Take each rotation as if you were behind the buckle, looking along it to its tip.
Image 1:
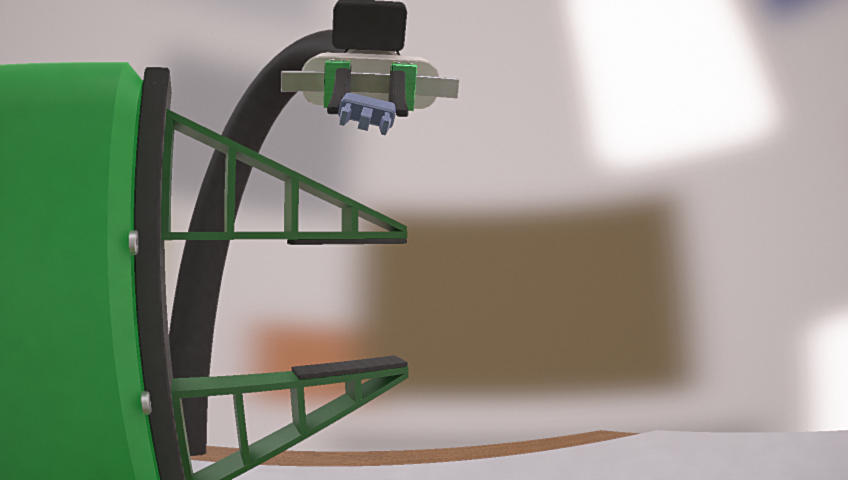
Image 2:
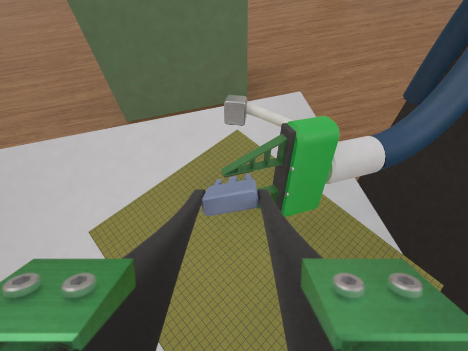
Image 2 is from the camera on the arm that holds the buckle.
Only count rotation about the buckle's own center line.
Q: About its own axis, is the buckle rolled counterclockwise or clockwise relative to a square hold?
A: counterclockwise

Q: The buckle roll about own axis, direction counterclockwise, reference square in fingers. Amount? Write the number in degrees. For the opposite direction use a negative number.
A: 11
